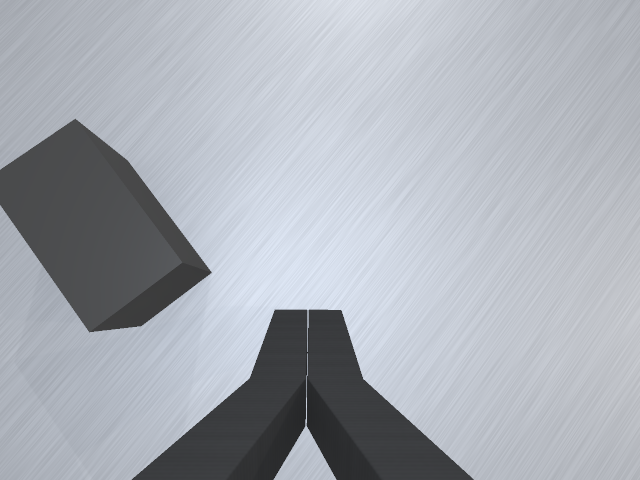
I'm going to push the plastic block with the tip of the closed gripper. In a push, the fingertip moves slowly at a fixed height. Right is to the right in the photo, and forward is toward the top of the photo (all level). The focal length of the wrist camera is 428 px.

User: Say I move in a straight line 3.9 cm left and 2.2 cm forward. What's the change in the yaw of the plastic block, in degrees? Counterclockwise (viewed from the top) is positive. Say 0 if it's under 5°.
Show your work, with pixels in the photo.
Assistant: The push goes from [307, 329] to [146, 237].
In the photo, it goes mostly left.
The center of mass is at [111, 232]. Projected to the push's height, it's at [118, 235].
The push's line passes above the center of mass.
Pushing left, above the center of mass, turns it counterclockwise.
Answer: 11

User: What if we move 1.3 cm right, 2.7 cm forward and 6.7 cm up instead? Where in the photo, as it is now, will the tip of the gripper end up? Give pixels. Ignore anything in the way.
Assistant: [446, 69]
